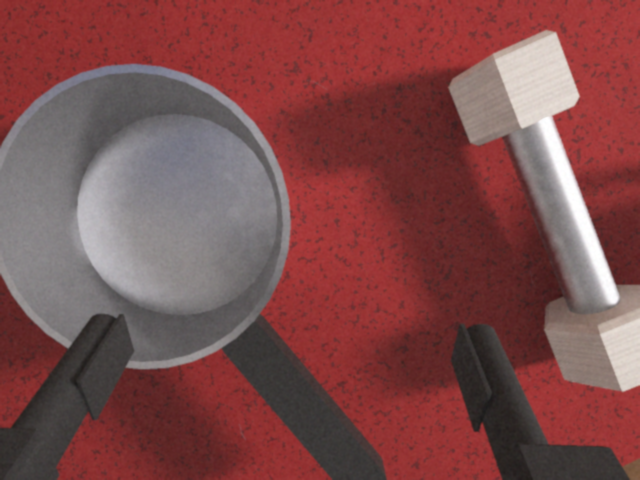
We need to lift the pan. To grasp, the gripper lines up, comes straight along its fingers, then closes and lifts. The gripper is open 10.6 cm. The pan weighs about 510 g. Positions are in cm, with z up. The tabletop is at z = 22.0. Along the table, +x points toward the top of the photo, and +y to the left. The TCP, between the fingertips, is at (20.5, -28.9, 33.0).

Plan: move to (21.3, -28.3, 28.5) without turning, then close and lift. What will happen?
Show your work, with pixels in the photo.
Open fingertips: (163, 279) and (408, 286)
Their height above the table: 6.5 cm
Way in: clear.
Between the pads: nothing. They close 0.8 cm short of it.
Answer: The fingers miss it, and close on air.

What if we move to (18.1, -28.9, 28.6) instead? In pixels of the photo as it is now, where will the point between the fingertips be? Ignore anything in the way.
(300, 357)

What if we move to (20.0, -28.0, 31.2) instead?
(271, 332)
